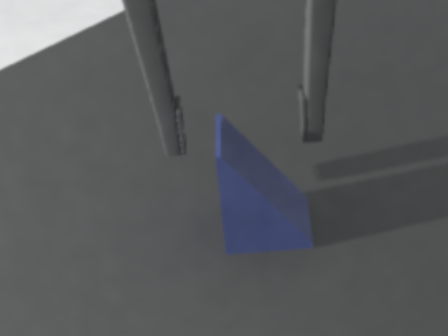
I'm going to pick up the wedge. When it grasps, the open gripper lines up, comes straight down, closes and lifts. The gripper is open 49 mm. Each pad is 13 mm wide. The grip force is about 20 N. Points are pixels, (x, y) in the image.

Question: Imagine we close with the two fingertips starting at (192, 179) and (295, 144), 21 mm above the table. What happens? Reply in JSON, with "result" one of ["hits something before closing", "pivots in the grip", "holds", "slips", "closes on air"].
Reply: {"result": "slips"}
